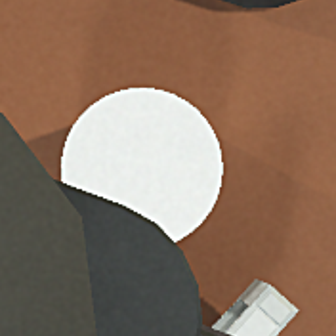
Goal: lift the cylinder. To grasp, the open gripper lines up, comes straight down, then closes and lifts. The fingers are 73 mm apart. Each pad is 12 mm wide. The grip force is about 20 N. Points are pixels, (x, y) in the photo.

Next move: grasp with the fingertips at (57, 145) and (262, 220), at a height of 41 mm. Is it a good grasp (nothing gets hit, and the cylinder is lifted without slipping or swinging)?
Yes.
